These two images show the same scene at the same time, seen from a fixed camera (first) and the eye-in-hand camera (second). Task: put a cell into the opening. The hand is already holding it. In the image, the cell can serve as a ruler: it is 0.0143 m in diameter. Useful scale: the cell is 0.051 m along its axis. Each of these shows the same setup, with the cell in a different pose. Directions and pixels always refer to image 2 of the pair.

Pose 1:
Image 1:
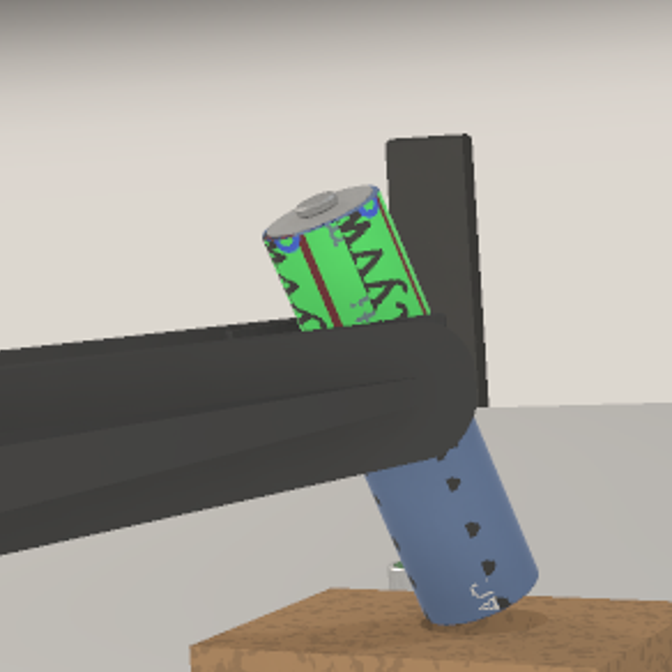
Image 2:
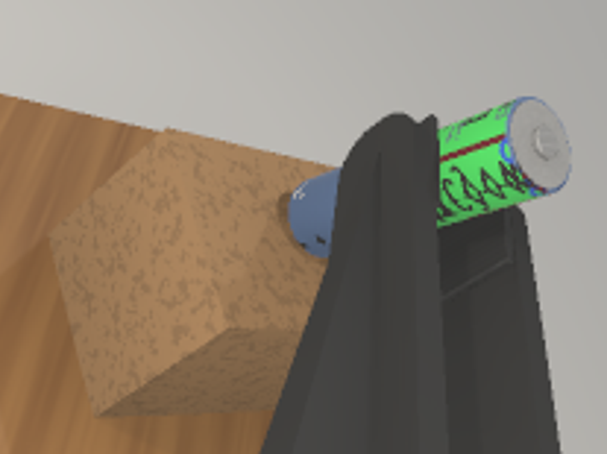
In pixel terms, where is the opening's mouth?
(308, 227)
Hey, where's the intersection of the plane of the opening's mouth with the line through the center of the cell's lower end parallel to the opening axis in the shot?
(307, 227)

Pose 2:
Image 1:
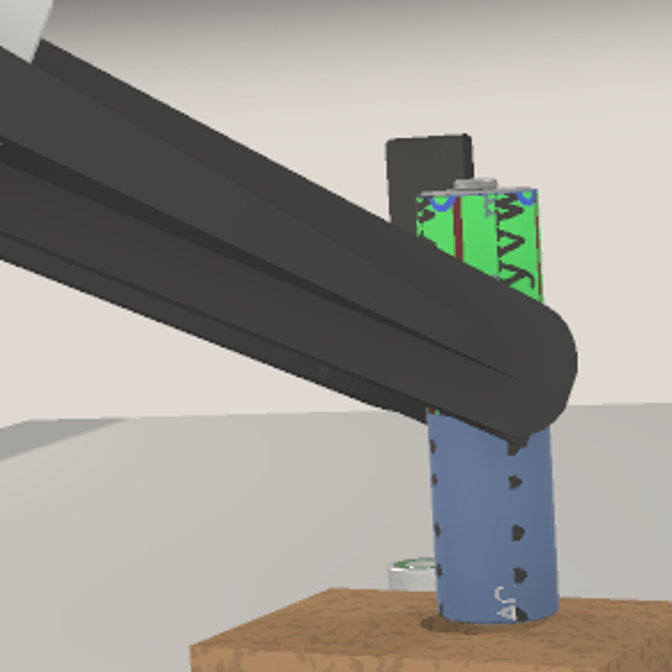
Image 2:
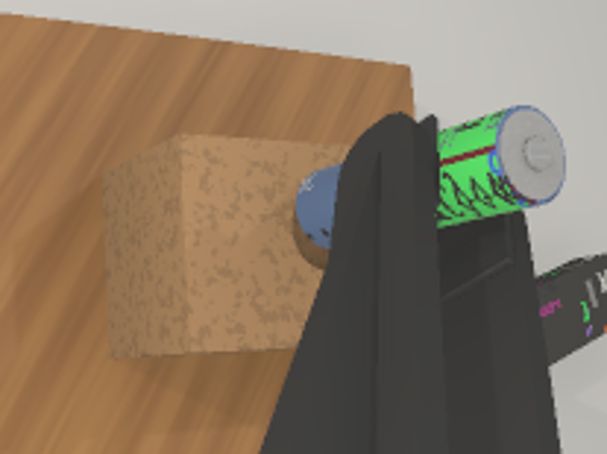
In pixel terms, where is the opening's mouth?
(327, 229)
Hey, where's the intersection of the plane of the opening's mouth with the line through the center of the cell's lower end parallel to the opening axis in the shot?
(327, 209)

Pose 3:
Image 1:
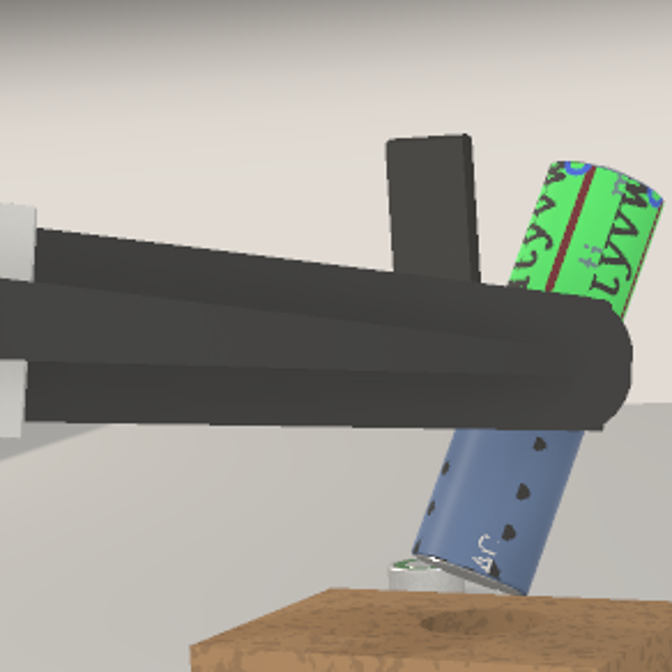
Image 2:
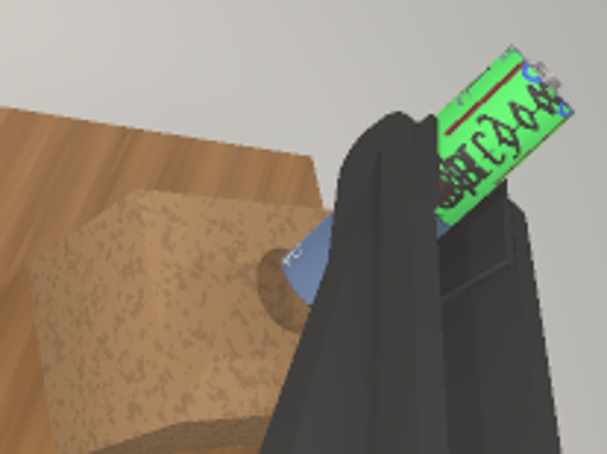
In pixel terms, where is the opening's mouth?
(290, 290)
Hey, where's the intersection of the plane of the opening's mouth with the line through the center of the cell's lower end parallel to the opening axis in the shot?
(289, 301)

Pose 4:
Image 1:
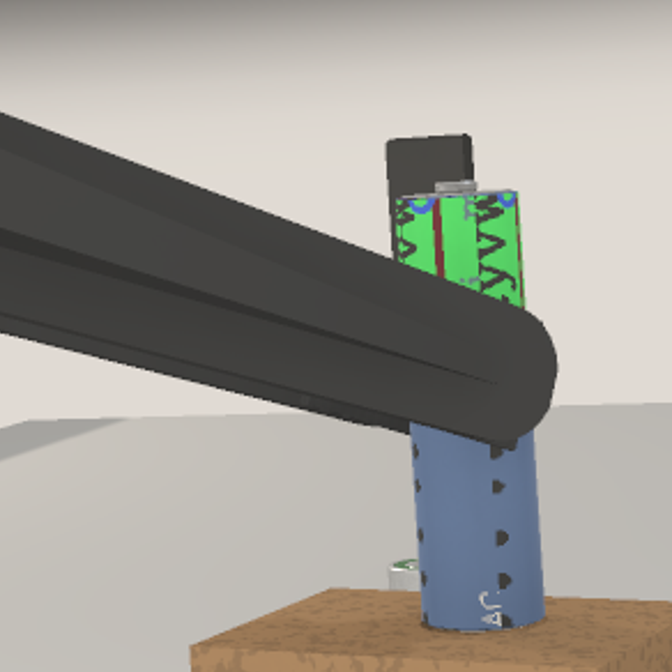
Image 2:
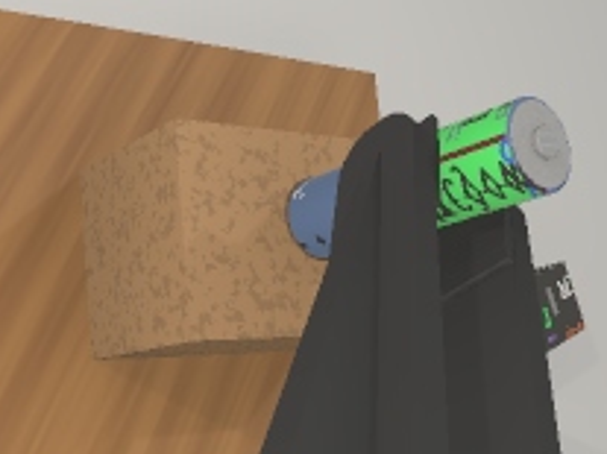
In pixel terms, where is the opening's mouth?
(319, 218)
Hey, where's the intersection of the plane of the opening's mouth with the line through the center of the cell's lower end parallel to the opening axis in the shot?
(319, 218)

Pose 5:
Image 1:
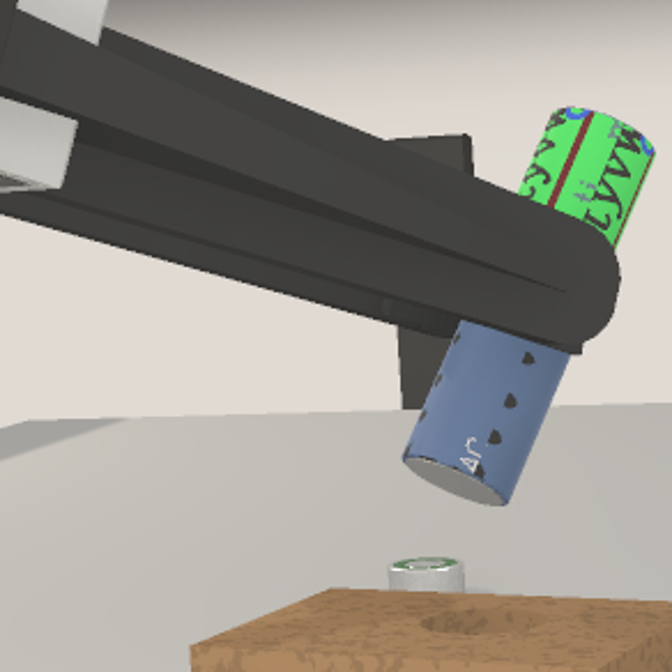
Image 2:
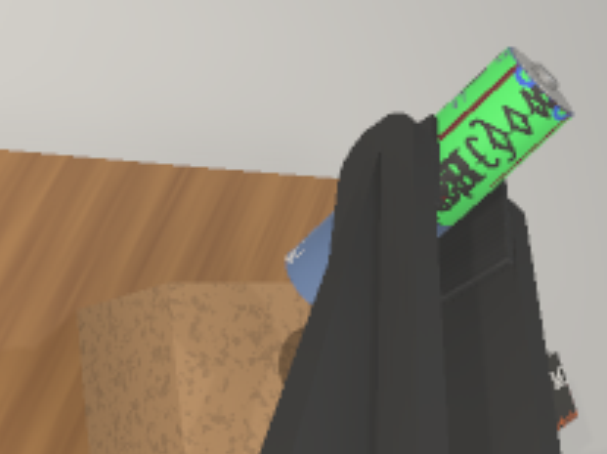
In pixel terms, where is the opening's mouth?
(312, 367)
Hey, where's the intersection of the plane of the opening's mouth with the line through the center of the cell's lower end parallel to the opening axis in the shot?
(266, 299)
